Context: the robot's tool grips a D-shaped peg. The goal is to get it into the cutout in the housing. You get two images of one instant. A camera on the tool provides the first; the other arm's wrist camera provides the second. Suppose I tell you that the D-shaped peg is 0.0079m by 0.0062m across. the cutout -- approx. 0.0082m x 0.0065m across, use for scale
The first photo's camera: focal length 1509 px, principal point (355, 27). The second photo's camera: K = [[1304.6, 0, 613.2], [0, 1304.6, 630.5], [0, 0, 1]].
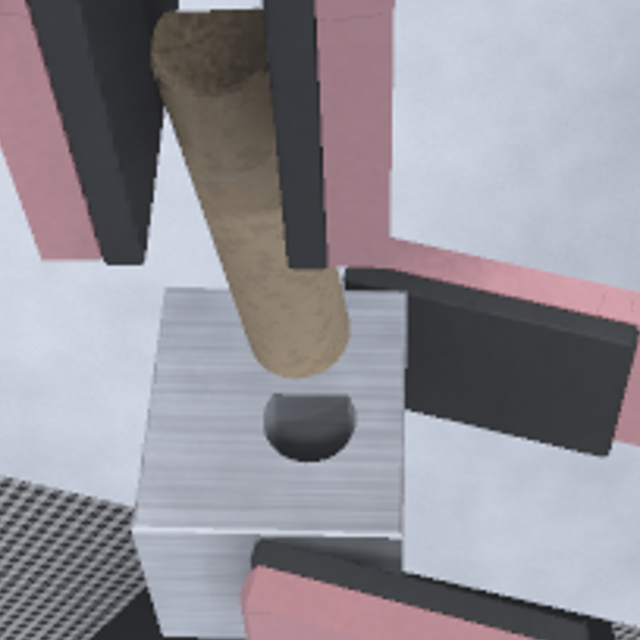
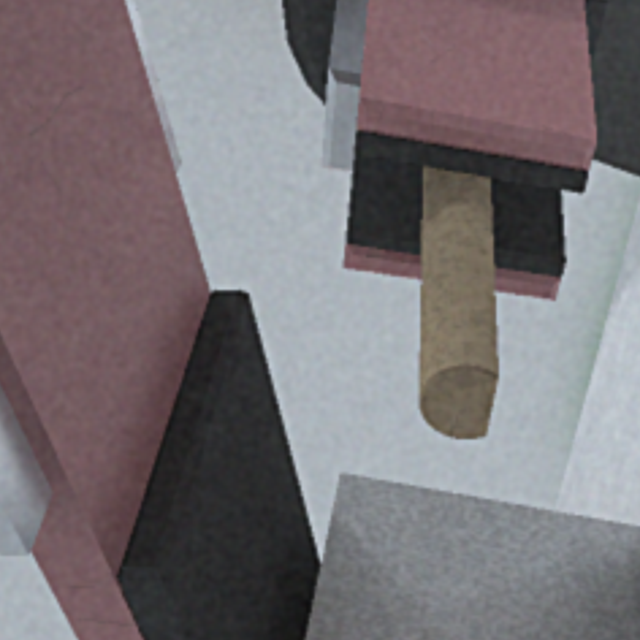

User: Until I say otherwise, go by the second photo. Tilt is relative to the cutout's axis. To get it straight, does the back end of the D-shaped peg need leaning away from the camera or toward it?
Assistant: Toward the camera
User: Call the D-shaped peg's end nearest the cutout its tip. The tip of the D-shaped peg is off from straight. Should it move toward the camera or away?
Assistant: away
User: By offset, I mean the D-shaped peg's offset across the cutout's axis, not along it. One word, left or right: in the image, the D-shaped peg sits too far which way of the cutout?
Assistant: left
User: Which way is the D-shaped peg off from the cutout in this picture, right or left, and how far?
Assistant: Left, 1.9 mm
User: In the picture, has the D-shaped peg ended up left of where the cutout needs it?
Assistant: Yes
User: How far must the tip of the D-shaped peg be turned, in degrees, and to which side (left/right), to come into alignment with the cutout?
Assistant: 5 degrees, left
